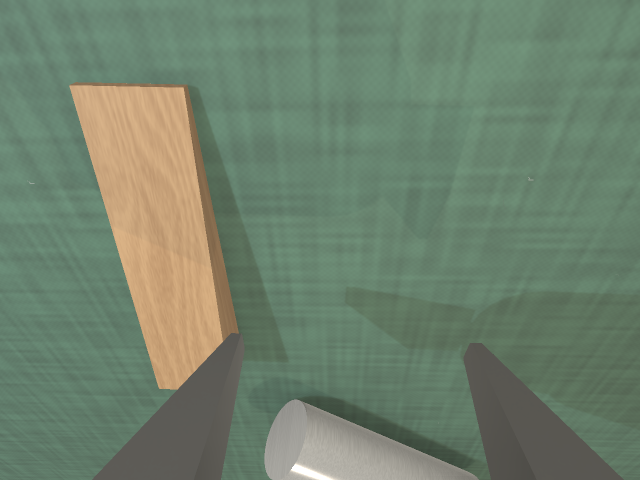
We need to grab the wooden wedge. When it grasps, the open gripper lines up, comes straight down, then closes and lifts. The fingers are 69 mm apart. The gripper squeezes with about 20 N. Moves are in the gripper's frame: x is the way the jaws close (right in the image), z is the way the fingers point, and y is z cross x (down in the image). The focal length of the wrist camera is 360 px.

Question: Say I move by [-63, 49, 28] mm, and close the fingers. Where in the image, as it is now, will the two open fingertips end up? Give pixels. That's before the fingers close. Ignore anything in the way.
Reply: [130, 349] and [280, 355]

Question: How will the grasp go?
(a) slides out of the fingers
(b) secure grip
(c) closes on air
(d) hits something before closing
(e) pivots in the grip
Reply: b
